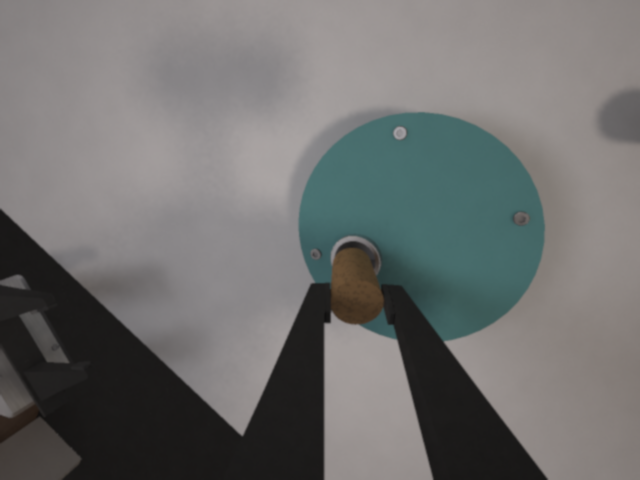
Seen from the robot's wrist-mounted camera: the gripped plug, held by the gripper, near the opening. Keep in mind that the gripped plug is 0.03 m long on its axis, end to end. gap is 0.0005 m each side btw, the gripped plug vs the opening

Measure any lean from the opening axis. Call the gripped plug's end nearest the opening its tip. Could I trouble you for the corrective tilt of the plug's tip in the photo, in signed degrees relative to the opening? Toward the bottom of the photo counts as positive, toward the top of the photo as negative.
+7°
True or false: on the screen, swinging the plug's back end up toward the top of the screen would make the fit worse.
False
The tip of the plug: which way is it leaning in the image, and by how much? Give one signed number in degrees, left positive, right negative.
20°
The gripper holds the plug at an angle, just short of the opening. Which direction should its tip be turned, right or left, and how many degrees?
Right, 20 degrees
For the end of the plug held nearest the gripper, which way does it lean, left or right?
right
